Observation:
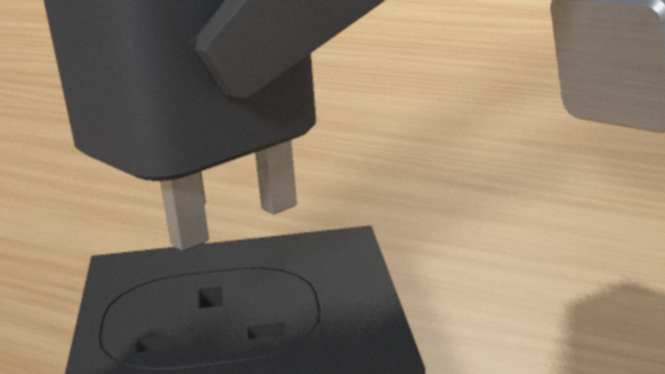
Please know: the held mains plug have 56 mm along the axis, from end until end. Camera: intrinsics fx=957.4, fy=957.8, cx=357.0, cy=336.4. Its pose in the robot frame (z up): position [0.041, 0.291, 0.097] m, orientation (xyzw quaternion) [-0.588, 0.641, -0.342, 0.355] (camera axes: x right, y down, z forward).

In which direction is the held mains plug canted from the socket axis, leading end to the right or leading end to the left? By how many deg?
0.0 degrees

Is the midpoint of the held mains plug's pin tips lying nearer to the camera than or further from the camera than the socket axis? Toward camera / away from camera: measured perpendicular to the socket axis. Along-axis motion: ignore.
further

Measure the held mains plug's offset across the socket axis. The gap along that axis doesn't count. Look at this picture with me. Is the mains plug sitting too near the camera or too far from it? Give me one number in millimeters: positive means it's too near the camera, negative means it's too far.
-7.3 mm

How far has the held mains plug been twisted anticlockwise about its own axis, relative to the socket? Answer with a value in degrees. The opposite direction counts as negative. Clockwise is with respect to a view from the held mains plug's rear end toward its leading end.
35.0

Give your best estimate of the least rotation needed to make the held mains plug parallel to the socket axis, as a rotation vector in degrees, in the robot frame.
[0, 0, 0]

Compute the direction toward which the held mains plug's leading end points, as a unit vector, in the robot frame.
[0.00, 0.00, -1.00]

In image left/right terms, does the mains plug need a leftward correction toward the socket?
Yes

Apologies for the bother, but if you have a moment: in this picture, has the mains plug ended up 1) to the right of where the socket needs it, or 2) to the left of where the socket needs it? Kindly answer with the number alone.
1

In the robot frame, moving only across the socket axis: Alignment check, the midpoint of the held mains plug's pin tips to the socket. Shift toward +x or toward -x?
-x

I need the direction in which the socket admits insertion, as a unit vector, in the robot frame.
[0.00, 0.00, -1.00]
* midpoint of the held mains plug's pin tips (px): (208, 213)
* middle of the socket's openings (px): (210, 314)
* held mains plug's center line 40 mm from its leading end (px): (179, 11)
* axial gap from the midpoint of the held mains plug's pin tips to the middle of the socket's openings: 19.3 mm
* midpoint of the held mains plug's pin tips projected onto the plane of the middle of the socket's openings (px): (220, 296)
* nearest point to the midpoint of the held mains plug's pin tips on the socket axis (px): (197, 229)
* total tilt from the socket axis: 0.0 degrees
